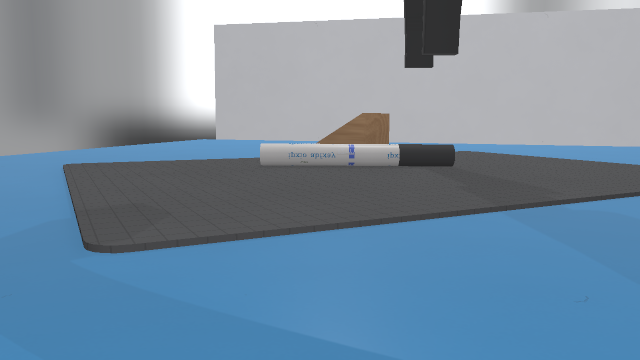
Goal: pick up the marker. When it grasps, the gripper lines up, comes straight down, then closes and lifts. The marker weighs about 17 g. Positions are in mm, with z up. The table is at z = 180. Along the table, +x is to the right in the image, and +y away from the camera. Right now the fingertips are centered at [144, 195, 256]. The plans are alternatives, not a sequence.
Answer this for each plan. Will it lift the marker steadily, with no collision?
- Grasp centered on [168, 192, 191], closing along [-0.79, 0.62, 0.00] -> No.
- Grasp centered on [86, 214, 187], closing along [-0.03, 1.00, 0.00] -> No.
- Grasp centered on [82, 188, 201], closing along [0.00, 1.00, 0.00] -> No.
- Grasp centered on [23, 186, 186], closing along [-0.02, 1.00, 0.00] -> Yes.
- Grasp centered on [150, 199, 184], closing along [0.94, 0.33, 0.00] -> No.
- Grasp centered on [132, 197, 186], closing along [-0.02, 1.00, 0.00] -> Yes.
